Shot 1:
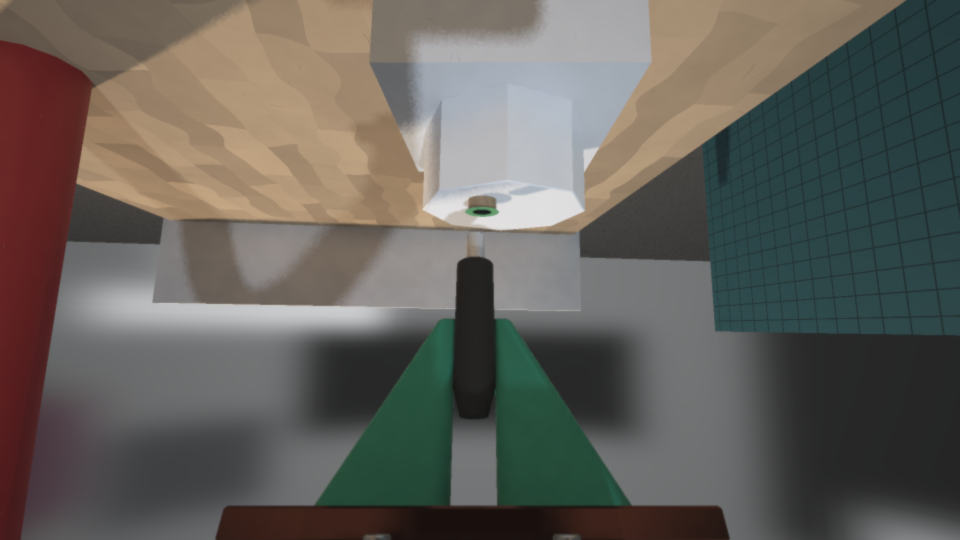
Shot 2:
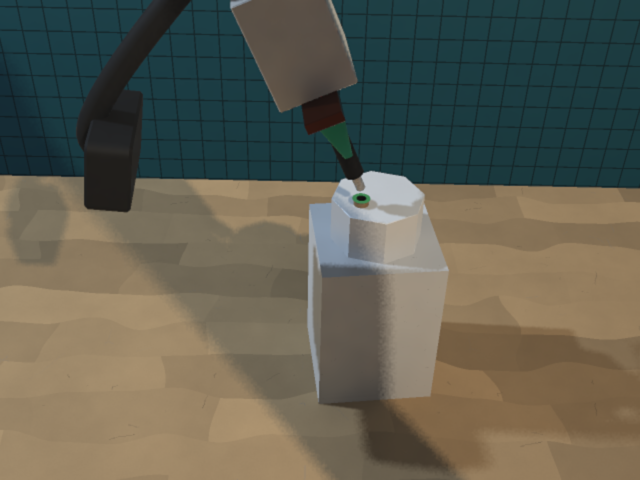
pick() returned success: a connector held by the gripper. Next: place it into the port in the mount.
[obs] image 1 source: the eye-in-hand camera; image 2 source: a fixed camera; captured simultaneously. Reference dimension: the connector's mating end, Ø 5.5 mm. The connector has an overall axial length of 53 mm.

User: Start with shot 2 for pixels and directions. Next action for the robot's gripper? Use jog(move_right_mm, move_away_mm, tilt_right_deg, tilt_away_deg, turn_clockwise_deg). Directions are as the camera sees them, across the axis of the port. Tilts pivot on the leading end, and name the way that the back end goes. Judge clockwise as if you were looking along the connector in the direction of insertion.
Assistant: jog(0.4, 2.1, 22, 3, 0)
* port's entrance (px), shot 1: (482, 212)
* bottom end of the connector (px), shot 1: (475, 235)
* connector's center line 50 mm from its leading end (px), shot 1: (474, 403)
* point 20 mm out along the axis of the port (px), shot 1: (481, 275)
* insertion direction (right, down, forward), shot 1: [0.01, -0.99, 0.14]
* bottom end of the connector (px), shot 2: (361, 189)
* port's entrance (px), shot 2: (361, 198)
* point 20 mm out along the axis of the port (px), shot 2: (363, 168)
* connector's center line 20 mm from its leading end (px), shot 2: (349, 161)
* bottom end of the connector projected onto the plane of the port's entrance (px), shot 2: (360, 200)
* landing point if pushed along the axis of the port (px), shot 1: (475, 211)
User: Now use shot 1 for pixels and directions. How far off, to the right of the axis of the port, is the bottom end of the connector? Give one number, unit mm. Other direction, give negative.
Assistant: -2.0
